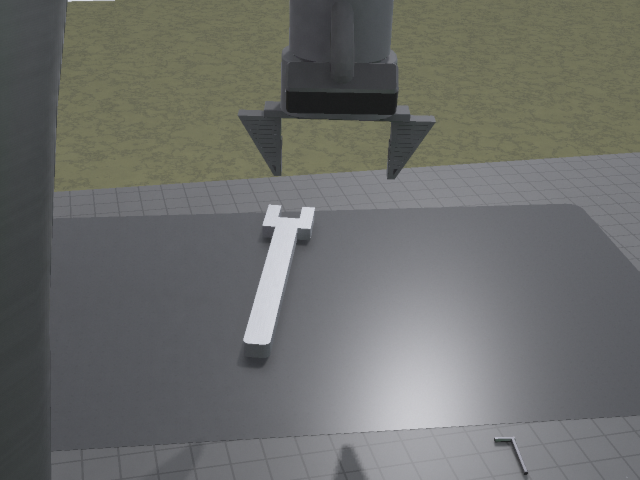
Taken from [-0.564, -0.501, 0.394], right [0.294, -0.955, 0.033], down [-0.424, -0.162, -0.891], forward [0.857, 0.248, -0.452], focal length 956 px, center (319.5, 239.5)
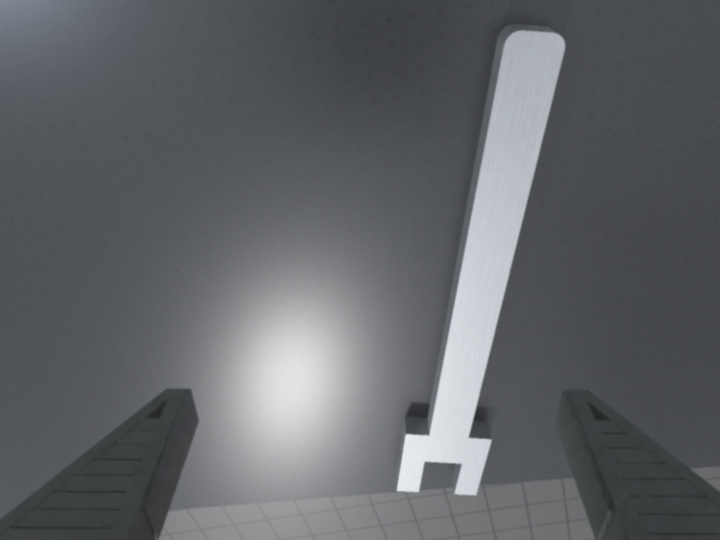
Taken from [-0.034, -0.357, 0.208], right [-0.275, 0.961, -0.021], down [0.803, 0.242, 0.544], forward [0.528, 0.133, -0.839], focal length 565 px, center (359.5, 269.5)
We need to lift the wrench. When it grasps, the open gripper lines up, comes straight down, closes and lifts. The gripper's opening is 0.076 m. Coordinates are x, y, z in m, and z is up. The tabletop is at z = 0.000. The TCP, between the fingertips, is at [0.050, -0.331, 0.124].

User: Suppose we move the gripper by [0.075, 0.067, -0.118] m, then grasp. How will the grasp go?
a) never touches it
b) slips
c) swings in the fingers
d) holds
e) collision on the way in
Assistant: d

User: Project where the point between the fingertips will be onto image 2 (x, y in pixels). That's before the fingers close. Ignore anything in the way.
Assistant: [465, 356]

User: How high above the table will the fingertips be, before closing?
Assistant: 0.006 m

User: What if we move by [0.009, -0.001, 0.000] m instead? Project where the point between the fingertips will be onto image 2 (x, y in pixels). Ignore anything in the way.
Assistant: [357, 430]

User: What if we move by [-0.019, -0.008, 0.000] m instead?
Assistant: [364, 329]
